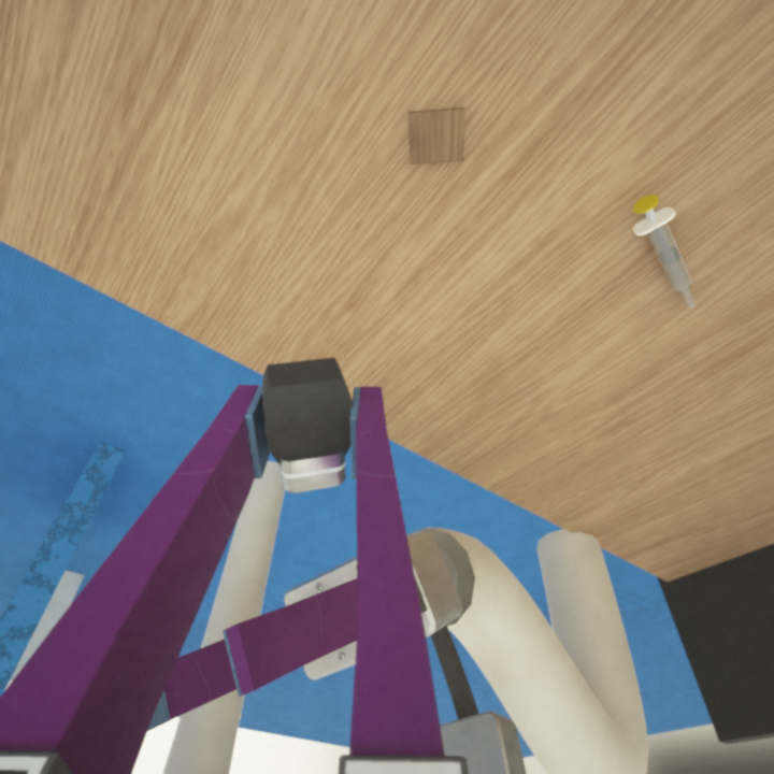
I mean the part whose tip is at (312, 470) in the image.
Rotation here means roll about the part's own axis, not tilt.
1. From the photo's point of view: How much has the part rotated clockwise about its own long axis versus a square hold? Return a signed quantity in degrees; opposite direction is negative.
-15
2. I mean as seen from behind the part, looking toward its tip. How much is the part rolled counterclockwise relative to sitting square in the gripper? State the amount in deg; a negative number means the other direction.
+15
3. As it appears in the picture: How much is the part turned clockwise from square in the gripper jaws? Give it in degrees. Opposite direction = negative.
-15
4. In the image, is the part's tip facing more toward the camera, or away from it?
Away
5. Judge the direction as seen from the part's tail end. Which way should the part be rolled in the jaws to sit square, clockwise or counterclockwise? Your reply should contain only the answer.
Clockwise
